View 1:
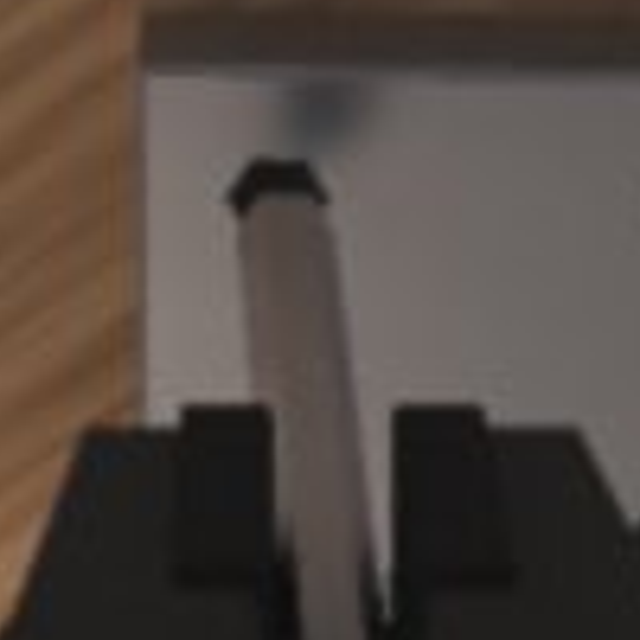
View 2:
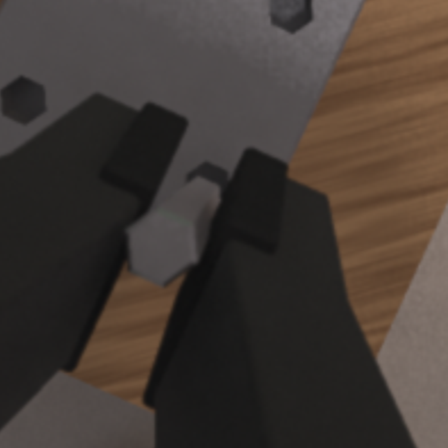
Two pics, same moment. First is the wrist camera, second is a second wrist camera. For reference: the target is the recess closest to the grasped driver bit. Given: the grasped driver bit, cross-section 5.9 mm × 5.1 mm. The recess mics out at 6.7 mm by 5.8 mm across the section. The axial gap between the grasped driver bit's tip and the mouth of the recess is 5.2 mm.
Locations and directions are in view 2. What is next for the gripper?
Tilt the grasped driver bit's rear end 7° toward the bottom of the picture, pivoting on its leading end. Shift the grasped driver bit 0.8 mm to the right and 0.8 mm toward the top of the picture. Then slide it straight in.
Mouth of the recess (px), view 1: [277, 199]
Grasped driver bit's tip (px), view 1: [284, 225]
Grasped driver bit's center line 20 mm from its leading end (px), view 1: [307, 440]
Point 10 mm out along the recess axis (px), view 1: [278, 282]
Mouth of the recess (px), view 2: [207, 185]
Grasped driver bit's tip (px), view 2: [200, 199]
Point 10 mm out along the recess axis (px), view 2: [205, 199]
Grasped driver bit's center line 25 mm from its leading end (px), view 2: [188, 213]
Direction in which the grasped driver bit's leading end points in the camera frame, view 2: [-0.08, 0.14, 0.99]
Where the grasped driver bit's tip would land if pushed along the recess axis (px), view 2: [201, 192]
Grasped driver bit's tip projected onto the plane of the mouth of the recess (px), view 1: [283, 183]
